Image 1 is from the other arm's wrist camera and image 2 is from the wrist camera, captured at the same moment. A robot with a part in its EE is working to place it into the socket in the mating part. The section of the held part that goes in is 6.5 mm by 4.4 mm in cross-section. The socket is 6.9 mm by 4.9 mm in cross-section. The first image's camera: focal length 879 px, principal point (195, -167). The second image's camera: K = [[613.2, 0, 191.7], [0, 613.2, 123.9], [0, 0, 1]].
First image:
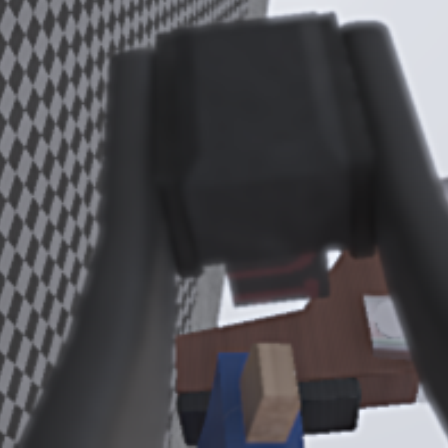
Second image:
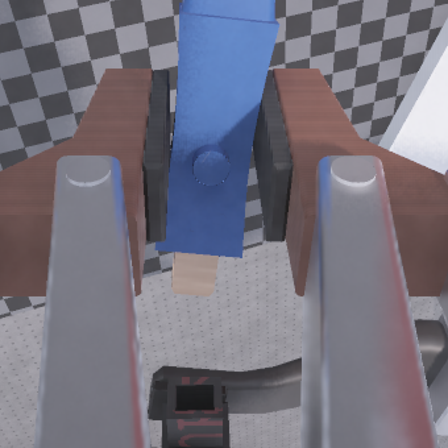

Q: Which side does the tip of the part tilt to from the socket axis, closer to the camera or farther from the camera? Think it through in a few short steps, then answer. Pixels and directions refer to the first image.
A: Tip at (277, 368)
10 mm back along its center line: (259, 415)
If it were straight, that would be at (282, 401)
The difference has a component of 12.4 px closer to the camera
At about 10.01 px/mm, that's 12.4 / 10.01 = 1.2 mm
Its back end leans asin(1.2 / 10) = 7° that way, so its tip points farther from the camera
Answer: Farther
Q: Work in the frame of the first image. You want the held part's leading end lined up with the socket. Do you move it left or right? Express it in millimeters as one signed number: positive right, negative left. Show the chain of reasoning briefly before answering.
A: Tip at (277, 368), socket at (273, 242)
Gap along the axis ≈ 28.9 mm
Pushed straight in, it lands at (258, 244)
Its miss has a component of 15.6 px left
Scale that way ≈ 11.5 px/mm
Offset = 15.6 / 11.5 = 1.4 mm
Answer: +1.4
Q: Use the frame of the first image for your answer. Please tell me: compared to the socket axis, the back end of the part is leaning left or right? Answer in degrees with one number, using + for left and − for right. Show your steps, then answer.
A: Tip at (277, 368)
10 mm back along its center line: (259, 415)
If it were straight, that would be at (282, 401)
The difference has a component of 24.5 px left
At about 8.74 px/mm, that's 24.5 / 8.74 = 2.8 mm
Its back end leans asin(2.8 / 10) = 16° that way, so its tip points right
Answer: +16
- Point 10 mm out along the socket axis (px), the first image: (280, 291)
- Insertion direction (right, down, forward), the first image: [-0.12, -0.76, -0.64]
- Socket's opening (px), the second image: (194, 397)
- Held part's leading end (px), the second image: (191, 288)
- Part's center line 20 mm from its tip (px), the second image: (206, 171)
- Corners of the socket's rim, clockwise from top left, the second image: (176, 384), (213, 384), (213, 409), (175, 410)
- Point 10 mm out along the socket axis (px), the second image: (193, 365)
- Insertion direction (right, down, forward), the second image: [0.02, 0.81, 0.59]
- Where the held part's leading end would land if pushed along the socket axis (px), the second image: (194, 390)
